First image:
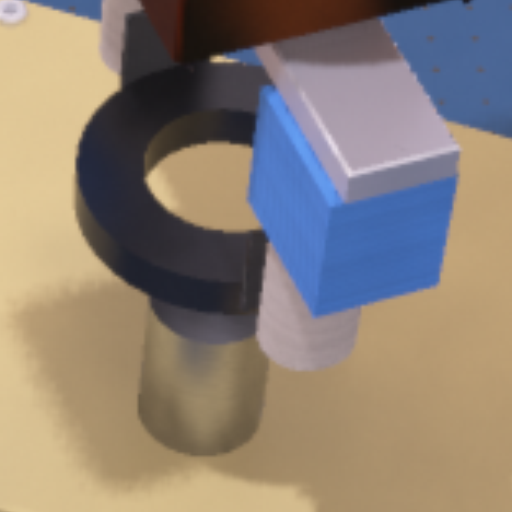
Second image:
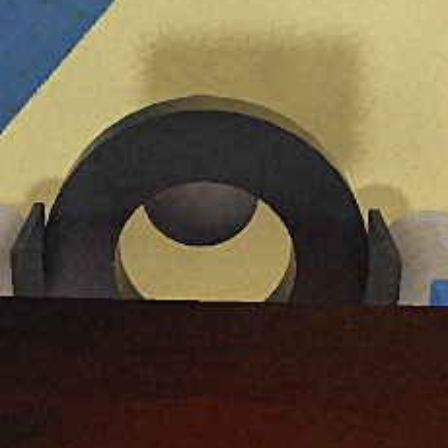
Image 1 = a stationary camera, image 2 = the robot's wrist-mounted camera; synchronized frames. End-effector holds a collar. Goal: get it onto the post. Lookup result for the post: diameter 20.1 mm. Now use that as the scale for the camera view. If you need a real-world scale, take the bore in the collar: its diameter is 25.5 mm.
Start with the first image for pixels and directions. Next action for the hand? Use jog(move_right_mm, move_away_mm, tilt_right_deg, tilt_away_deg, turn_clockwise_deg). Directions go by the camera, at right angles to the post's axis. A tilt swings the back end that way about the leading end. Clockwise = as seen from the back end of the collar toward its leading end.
jog(-0.1, -1.2, 0, 0, 0)
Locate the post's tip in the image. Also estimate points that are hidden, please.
(213,296)
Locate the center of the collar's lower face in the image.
(224,203)
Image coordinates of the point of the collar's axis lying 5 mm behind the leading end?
(227,180)
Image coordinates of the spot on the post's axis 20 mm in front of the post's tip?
(223,206)
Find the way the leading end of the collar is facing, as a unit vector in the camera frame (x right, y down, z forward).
[-0.04, 0.63, 0.78]
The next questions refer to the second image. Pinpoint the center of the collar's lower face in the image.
(205,245)
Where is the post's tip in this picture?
(199,192)
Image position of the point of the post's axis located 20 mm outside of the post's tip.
(198,242)
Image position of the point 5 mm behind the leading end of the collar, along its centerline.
(204,259)
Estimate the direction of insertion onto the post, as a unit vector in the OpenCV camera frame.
[0.04, -0.31, 0.95]
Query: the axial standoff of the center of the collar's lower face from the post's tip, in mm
19.6
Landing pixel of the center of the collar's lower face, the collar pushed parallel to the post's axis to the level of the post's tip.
(205,196)
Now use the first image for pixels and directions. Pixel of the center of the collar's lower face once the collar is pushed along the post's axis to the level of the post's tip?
(214,290)
